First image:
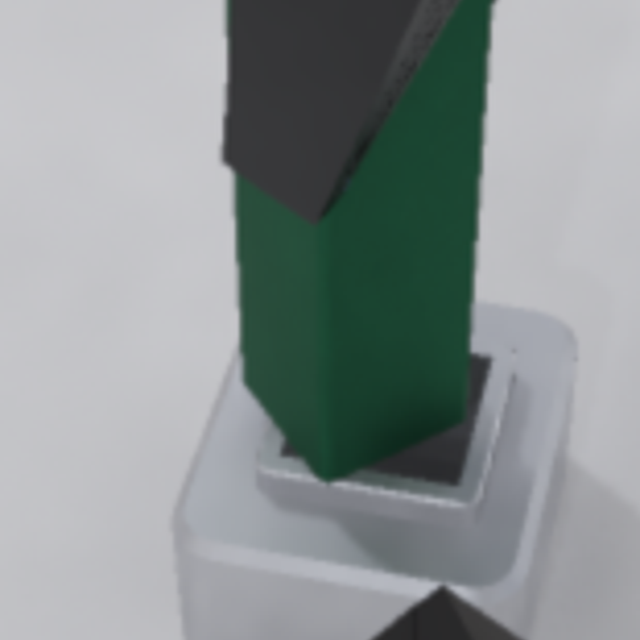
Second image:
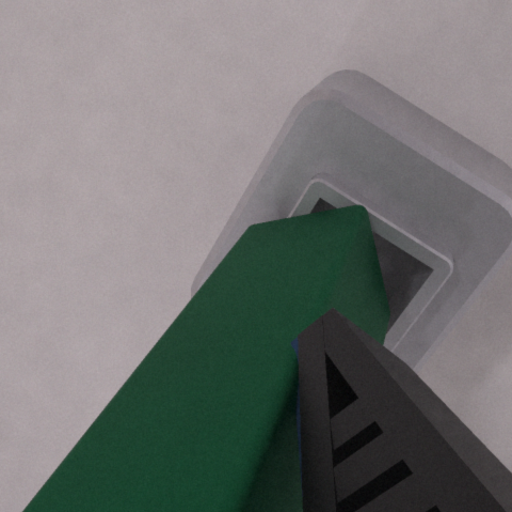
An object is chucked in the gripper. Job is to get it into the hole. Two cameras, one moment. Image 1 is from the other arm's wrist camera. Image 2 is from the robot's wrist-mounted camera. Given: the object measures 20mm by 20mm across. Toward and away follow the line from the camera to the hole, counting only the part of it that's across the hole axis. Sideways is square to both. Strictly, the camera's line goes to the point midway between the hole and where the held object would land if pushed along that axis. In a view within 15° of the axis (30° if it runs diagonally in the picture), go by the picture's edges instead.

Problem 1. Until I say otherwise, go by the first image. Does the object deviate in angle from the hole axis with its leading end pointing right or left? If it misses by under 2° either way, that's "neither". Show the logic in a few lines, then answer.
Leading end at [353, 397]
30 mm back along its center line: [355, 205]
If it were straight, that would be at [352, 204]
The difference has a component of 2.8 px right
At about 9.33 px/mm, that's 2.8 / 9.33 = 0.3 mm
Its tail end leans asin(0.3 / 30) = 1° that way, so its leading end points left
So: neither
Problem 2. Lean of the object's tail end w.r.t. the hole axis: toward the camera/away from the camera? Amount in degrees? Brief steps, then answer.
If it were straight, the object would be seen about 43° from end-on
It's seen about 43° from end-on
Its tail end leans 43 - 43 = 0°
So: 0°
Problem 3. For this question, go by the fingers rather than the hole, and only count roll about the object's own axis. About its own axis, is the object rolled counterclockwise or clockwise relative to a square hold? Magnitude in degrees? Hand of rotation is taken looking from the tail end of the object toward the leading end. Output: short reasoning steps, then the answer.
Across its leading end, its midline runs from [279, 430] to [425, 365]
Square in the fingers, that would run from [311, 454] to [392, 343]
So it's rolled about 30° clockwise
So: clockwise, 30°
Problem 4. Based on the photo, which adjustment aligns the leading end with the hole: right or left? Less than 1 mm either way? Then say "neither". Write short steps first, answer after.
Leading end at [353, 397], hole at [388, 405]
Gap along the axis ≈ 0.5 mm
Pushed straight in, it lands at [353, 400]
Its miss has a component of 35.5 px left
Scale that way ≈ 8.53 px/mm
Offset = 35.5 / 8.53 = 4.2 mm
So: right
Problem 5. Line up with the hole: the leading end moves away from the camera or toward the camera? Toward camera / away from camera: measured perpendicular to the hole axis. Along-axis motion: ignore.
toward
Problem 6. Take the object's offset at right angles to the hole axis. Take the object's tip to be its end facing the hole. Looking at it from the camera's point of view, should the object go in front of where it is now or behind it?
front
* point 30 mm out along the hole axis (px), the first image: [391, 212]
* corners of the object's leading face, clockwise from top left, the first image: [236, 376], [380, 314], [471, 419], [323, 487]
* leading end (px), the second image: [318, 273]
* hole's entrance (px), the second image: [341, 285]
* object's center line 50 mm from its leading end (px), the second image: [237, 442]
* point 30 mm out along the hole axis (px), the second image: [305, 369]
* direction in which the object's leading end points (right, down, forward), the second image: [0.24, -0.38, 0.89]
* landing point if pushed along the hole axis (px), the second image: [318, 272]
